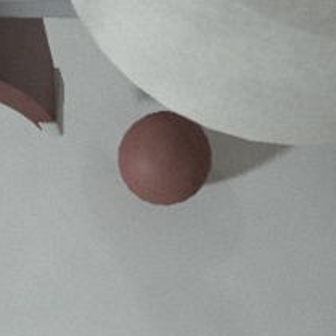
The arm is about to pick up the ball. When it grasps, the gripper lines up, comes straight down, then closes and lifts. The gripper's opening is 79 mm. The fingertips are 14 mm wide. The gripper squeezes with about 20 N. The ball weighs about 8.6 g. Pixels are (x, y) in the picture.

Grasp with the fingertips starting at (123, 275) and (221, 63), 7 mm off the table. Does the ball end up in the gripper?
Yes
